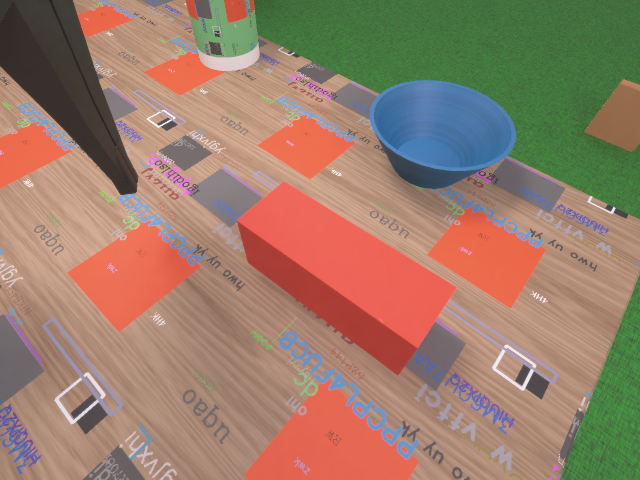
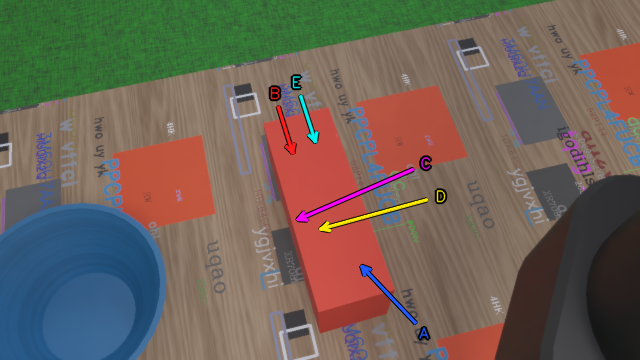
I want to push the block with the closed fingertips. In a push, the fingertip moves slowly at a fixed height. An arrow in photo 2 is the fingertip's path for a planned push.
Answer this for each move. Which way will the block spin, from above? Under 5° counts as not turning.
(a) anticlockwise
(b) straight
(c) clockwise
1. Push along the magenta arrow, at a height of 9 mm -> a
